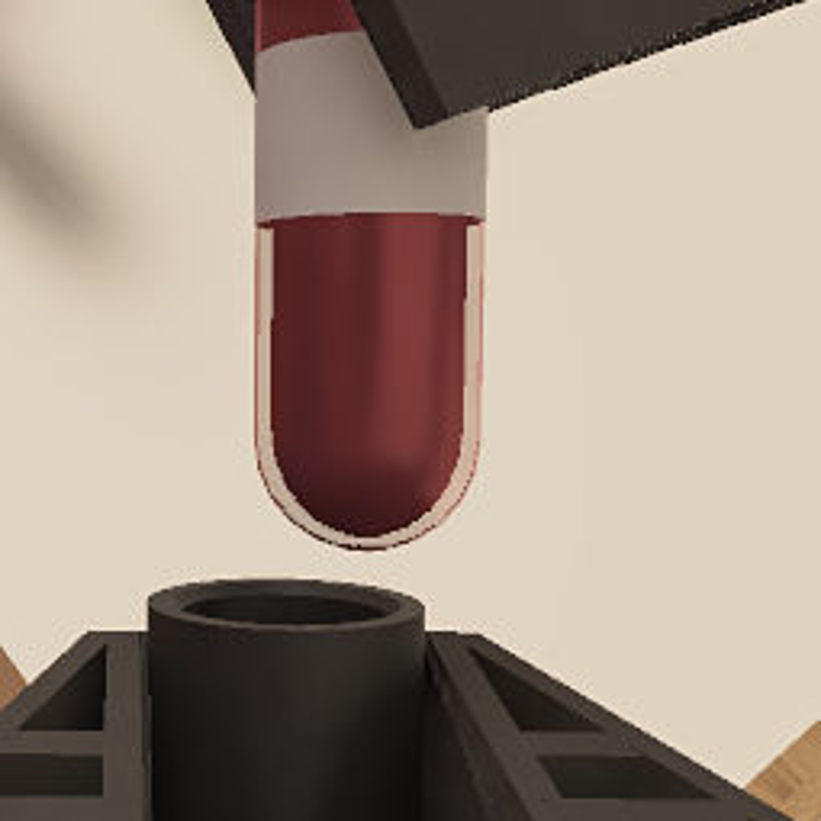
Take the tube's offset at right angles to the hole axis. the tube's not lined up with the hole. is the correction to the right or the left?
to the left
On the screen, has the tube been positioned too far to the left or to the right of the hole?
It has been positioned too far to the right.
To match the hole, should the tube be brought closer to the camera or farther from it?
Farther
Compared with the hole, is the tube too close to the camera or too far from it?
Too close
